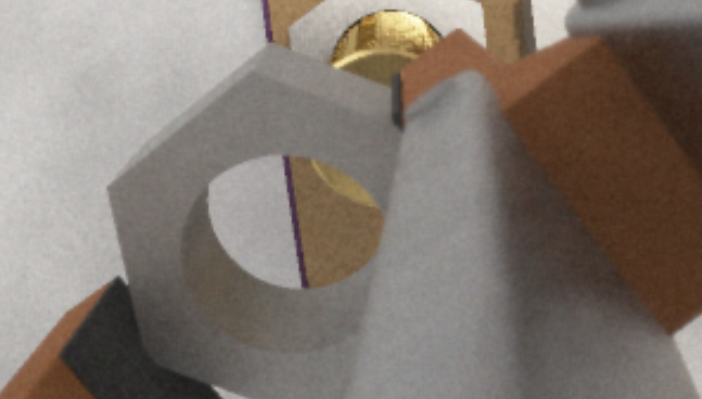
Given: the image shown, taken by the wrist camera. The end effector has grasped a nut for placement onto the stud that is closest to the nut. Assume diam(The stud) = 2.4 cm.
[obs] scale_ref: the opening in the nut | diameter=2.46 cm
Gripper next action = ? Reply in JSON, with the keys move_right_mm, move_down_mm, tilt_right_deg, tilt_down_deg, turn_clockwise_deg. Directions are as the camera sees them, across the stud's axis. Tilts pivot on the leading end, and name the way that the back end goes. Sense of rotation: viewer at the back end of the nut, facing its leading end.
{"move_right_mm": 11.1, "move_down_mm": -8.3, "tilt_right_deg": -2, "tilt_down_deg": -3, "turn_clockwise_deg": 0}
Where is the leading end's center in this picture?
(299, 203)
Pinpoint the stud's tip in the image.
(384, 129)
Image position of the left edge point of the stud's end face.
(307, 129)
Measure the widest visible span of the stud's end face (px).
154
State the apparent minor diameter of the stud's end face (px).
150
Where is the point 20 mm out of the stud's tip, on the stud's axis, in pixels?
(380, 160)
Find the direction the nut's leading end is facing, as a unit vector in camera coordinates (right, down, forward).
[-0.02, -0.10, 1.00]
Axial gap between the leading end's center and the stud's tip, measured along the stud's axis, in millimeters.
Hard to tell when looking along the axis: about 7 to 23 mm. A look from the side would settle it.
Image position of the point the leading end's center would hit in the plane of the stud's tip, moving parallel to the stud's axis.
(306, 186)
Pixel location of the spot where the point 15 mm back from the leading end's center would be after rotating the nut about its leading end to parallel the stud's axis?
(286, 235)
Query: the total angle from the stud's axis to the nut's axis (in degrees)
3
